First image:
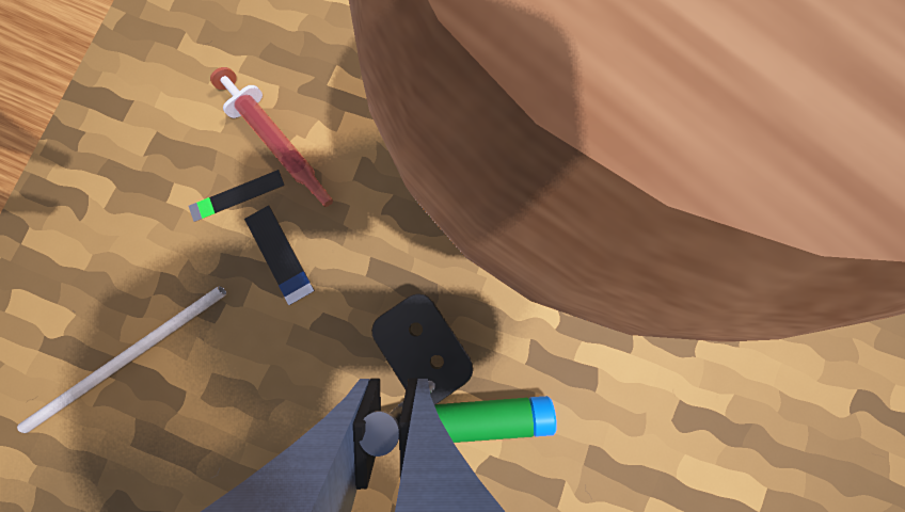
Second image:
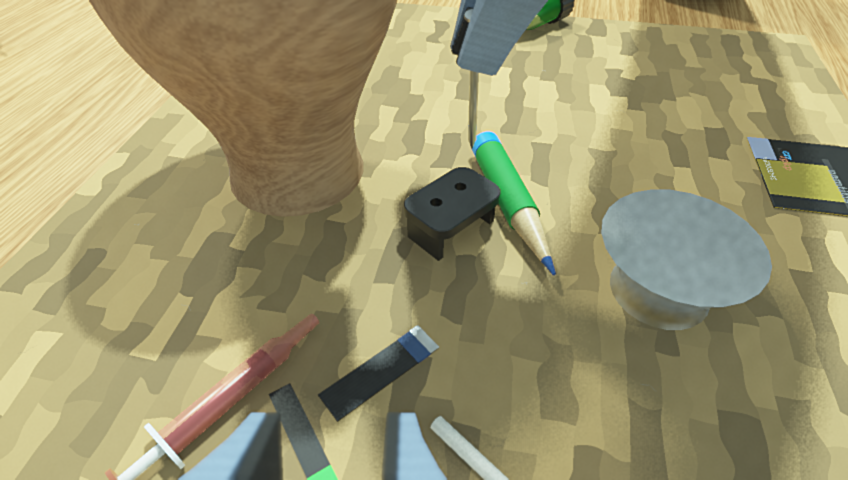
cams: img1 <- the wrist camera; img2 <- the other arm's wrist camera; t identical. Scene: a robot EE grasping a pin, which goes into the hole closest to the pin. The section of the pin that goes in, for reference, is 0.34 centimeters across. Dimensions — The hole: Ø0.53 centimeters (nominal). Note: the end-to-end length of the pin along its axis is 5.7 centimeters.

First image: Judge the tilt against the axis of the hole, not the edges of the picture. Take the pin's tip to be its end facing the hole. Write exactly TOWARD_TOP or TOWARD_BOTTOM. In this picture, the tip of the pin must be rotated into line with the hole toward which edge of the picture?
TOWARD_TOP
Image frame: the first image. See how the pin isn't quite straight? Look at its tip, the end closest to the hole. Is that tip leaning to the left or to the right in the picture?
Right
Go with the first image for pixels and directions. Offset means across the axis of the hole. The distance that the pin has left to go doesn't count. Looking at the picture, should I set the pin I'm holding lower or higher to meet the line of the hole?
higher
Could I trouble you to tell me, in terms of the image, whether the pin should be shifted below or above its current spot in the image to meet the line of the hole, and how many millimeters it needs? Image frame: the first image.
Above, 4 mm
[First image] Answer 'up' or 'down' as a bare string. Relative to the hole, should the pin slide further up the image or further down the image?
up
